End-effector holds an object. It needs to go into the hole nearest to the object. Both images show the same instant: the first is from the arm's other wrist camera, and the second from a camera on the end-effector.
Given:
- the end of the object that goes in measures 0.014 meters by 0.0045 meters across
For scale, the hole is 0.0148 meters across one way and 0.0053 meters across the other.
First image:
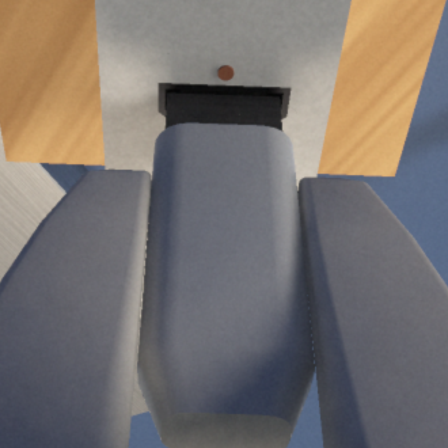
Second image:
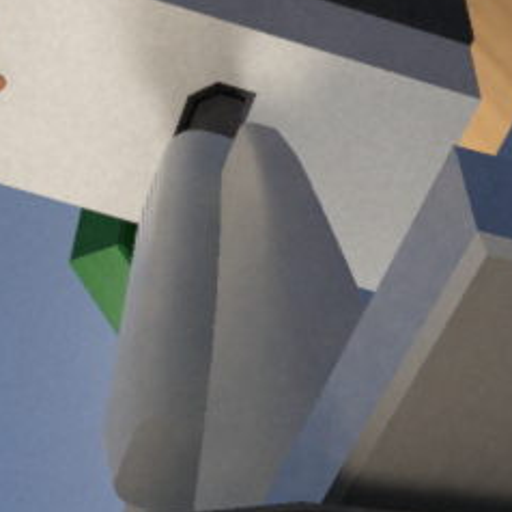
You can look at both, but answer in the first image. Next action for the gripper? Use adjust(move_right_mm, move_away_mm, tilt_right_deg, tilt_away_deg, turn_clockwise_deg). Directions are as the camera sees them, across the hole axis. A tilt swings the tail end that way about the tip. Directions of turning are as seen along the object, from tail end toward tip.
adjust(0.1, 0.1, 0, 0, 0)
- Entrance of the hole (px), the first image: (223, 107)
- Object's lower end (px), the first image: (222, 108)
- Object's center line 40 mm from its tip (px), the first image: (224, 375)
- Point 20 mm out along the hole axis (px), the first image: (223, 219)
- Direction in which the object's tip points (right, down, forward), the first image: [0.03, -0.74, 0.68]
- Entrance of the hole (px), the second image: (203, 142)
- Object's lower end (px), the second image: (204, 143)
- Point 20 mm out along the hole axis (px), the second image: (191, 258)
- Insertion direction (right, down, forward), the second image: [0.08, -0.57, 0.82]
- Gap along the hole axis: 0.2 mm
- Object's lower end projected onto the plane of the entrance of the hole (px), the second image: (204, 142)
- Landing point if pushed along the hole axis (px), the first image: (222, 107)
